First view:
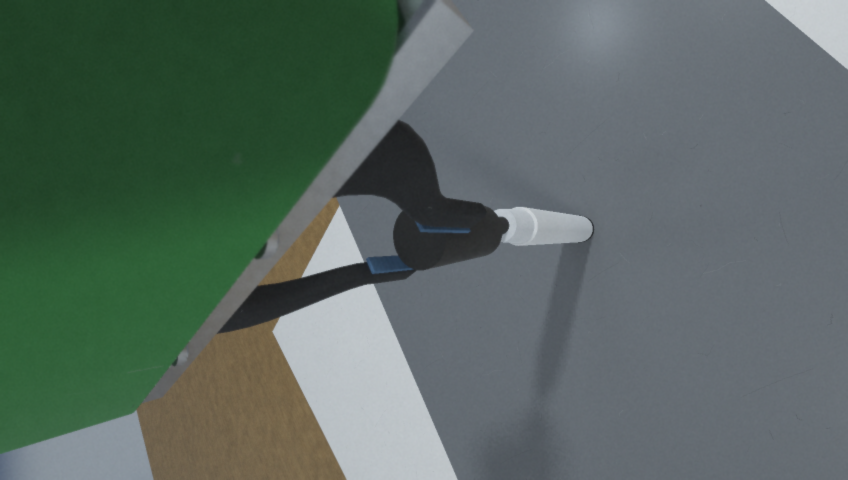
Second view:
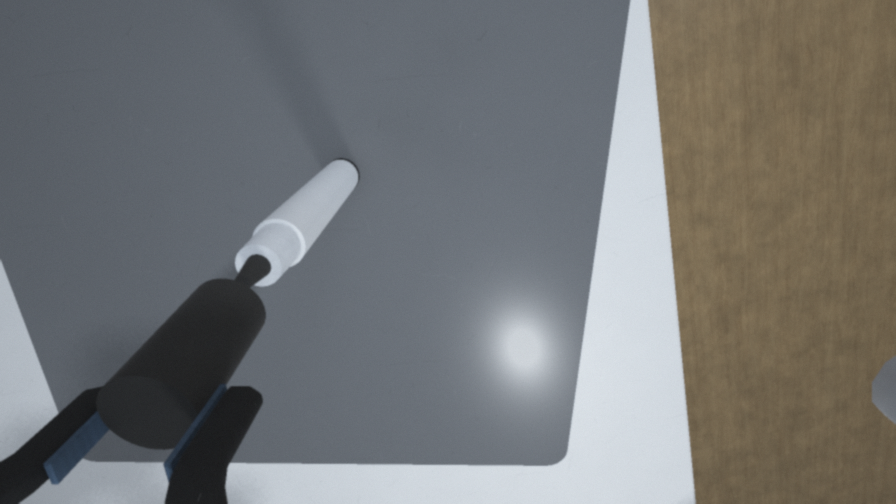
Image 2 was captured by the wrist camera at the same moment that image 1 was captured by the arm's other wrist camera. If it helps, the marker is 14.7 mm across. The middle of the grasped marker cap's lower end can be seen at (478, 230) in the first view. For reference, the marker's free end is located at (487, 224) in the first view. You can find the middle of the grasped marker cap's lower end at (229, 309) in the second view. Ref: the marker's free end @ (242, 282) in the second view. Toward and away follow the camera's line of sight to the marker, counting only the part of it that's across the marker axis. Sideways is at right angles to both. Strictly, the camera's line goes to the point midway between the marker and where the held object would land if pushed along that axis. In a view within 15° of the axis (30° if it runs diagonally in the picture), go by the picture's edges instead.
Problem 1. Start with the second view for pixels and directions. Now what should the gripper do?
Tilt the grasped marker cap's tail end 2° left and 3° toward the camera, pivoting on its leading end. Shift the grasped marker cap 2.0 mm left and 2.0 mm toward the camera. Then push it straight on.
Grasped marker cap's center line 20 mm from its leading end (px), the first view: (447, 234)
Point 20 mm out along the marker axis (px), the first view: (458, 223)
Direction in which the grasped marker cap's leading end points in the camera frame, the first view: [0.59, -0.07, 0.81]
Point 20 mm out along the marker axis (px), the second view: (206, 322)
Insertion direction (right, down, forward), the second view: [0.00, -0.38, 0.93]
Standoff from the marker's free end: 9.2 mm
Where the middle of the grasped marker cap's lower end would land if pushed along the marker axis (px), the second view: (244, 292)
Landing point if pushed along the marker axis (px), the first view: (491, 231)
